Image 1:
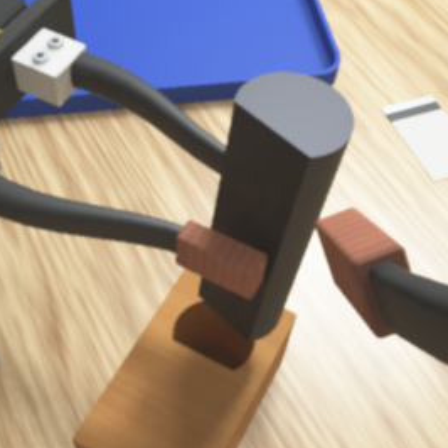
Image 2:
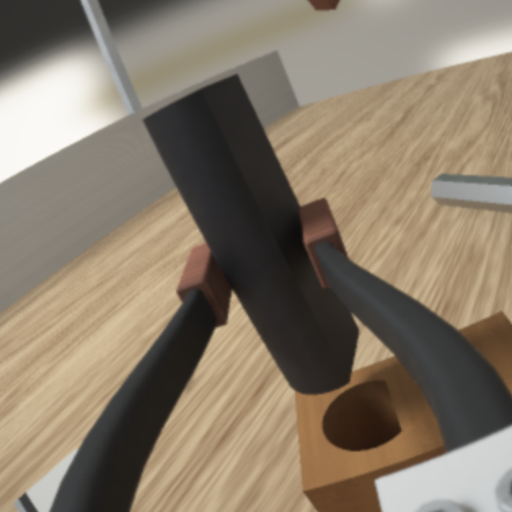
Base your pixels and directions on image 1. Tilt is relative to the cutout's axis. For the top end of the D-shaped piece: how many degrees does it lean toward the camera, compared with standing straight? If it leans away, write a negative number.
-2°

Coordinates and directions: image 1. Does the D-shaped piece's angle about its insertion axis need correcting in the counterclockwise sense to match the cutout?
Yes.

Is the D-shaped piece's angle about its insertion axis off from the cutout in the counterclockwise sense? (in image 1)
No.

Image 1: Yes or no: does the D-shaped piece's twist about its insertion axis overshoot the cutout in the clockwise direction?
Yes

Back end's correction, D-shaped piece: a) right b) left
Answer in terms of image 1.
b

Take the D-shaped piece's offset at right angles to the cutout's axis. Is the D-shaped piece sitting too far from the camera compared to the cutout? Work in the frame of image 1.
Yes

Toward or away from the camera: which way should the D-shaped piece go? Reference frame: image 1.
Toward the camera

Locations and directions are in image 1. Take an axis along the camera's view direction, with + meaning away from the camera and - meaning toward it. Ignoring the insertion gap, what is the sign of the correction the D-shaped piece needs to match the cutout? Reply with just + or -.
-

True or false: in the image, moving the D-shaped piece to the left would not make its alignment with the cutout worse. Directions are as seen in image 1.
True
